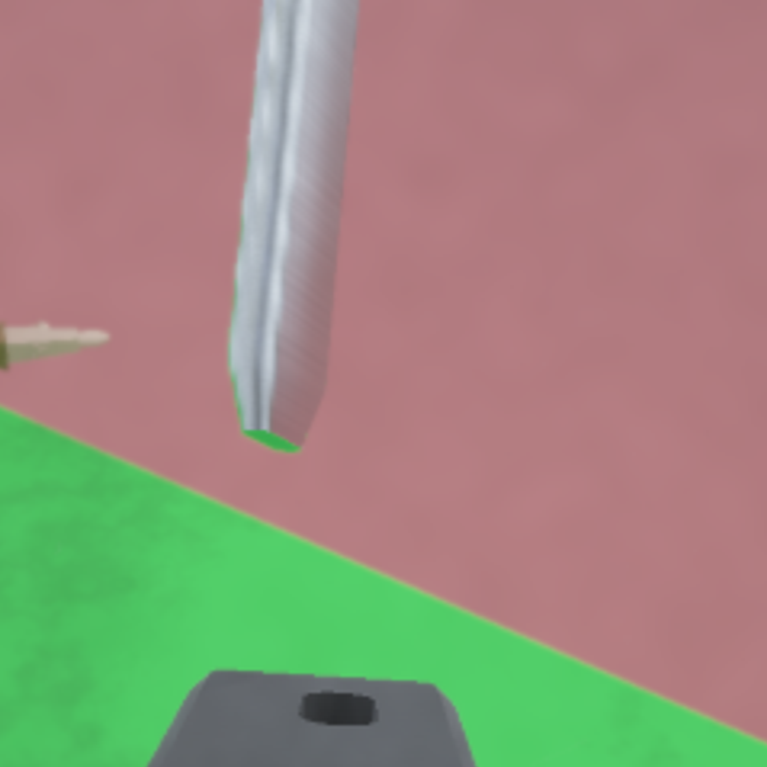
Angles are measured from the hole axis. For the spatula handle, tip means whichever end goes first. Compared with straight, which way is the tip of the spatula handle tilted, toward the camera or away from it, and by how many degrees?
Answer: Toward the camera, 15.4°

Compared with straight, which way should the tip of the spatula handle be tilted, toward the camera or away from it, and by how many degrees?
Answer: Away from the camera, 15.4°

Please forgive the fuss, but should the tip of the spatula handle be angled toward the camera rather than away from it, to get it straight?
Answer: No

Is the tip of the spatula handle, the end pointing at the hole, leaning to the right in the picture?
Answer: No

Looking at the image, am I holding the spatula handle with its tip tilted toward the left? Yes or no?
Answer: Yes

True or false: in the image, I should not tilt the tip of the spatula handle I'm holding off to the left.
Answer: True

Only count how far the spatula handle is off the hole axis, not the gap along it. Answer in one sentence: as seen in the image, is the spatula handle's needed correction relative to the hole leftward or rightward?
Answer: Its needed correction is rightward.

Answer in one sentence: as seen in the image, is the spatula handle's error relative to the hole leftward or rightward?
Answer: Its error is leftward.

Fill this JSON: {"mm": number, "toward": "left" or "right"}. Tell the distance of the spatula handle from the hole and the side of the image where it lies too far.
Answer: {"mm": 4.8, "toward": "left"}
